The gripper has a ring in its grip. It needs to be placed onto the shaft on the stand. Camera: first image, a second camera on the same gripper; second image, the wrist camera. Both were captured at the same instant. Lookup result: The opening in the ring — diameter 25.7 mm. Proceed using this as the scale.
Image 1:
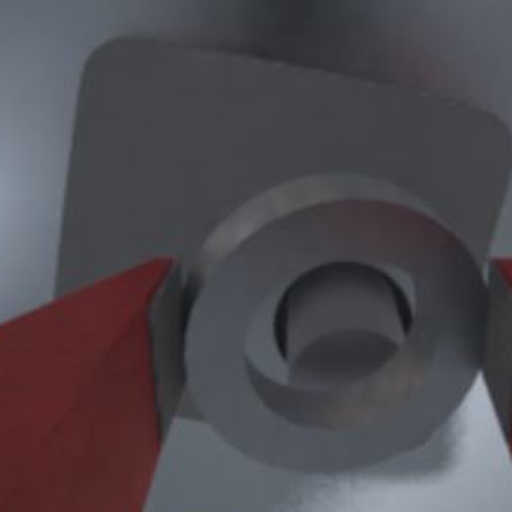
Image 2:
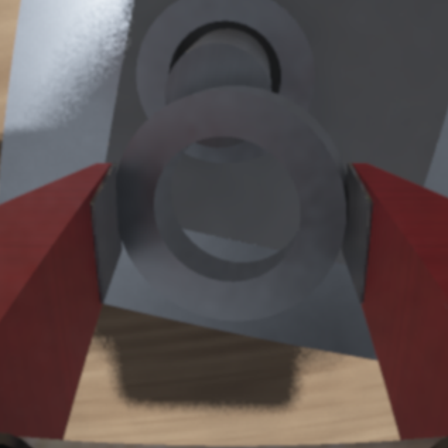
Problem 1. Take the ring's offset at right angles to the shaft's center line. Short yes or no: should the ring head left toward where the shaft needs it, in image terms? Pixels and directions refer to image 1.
No
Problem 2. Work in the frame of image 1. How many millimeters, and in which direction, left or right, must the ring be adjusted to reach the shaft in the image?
2.3 mm, right
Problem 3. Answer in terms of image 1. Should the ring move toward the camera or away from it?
away
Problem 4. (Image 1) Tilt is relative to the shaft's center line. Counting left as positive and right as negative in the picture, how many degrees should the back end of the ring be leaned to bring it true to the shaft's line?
9°
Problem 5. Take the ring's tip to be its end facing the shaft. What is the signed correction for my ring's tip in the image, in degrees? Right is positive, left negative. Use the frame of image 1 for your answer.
9°
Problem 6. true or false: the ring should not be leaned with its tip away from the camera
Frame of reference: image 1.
false
